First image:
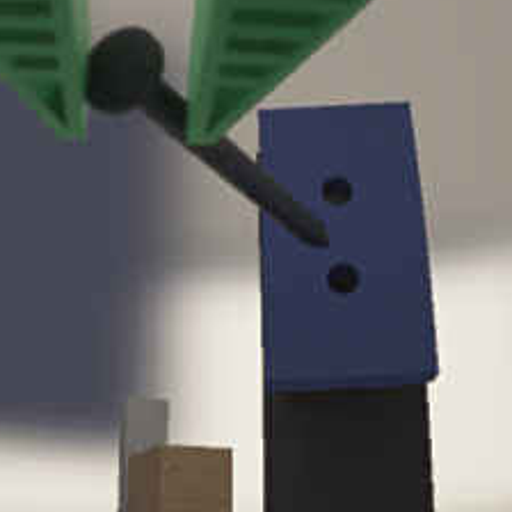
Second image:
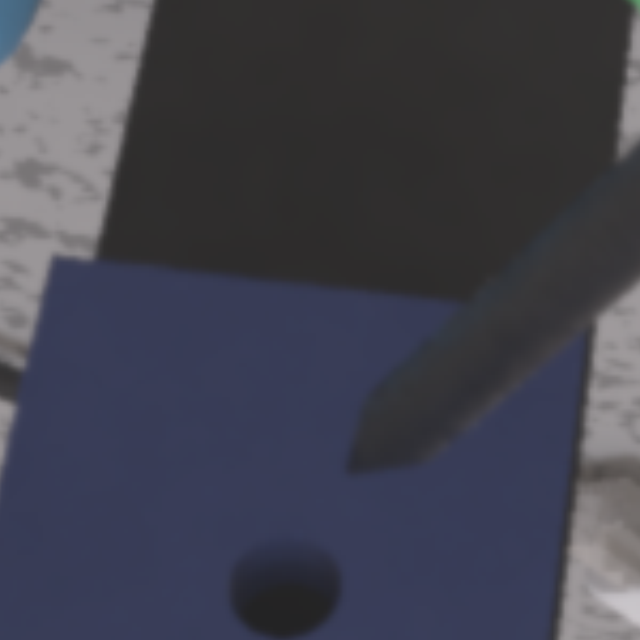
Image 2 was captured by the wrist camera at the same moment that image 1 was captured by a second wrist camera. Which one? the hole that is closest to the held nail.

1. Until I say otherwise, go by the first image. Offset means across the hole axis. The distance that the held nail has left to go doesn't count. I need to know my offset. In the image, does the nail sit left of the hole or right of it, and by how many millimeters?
Left of it, 3.3 mm
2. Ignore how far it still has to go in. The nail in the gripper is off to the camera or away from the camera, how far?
To the camera, 0.9 mm.
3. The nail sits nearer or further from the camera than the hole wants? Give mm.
Nearer, 0.9 mm.
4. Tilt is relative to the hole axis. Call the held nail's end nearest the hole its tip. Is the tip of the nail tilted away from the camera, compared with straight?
Yes
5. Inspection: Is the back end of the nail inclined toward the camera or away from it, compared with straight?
The back end is inclined 6° toward the camera.
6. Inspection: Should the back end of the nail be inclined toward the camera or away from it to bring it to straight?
The back end should be inclined 6° away from the camera.
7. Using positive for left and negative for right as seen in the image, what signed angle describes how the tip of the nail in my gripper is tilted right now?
-21°
